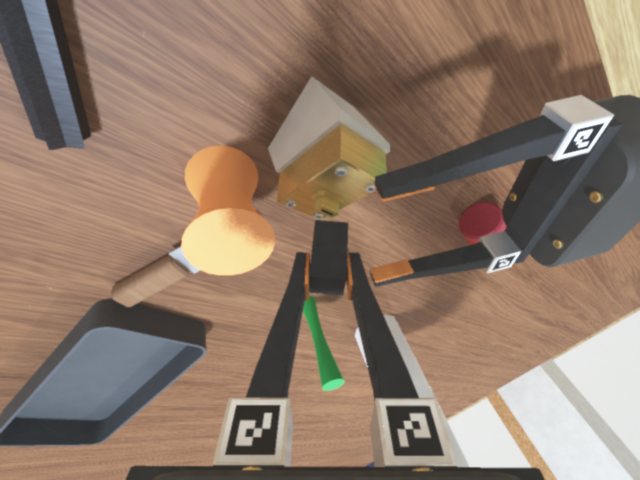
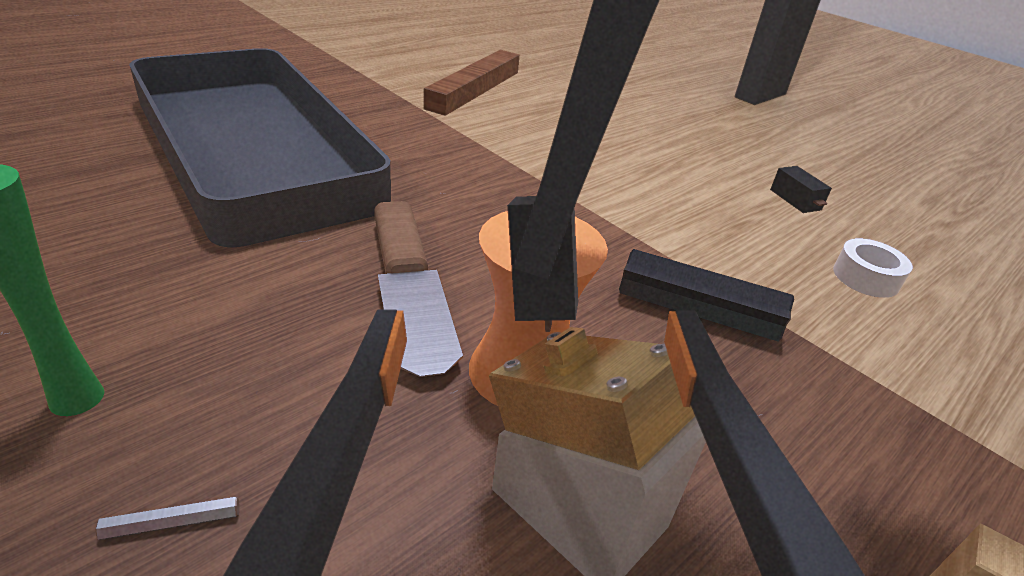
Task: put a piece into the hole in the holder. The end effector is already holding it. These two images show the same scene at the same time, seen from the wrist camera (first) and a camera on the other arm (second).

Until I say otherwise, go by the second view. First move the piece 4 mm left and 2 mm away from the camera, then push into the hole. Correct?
No. That move goes the wrong way. Tilt the piece's tail end 12° left, pivoting on its tip. Turn it 38° clockwise, as seen from its tail end. Move the piece 4 mm right and 2 mm away from the camera. Then slide it straight in.

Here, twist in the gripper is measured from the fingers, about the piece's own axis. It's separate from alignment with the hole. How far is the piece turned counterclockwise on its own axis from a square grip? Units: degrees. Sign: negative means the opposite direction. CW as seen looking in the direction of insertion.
-2
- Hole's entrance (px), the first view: (327, 212)
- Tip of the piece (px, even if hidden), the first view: (331, 223)
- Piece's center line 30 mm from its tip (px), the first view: (327, 274)
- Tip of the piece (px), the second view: (548, 328)
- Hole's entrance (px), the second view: (564, 336)
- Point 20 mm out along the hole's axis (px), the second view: (547, 270)
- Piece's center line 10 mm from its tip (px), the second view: (546, 293)
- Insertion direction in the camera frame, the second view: [0.26, 0.93, 0.27]
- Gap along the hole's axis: 4 mm
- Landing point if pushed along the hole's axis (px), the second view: (552, 341)
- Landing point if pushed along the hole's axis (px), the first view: (331, 215)
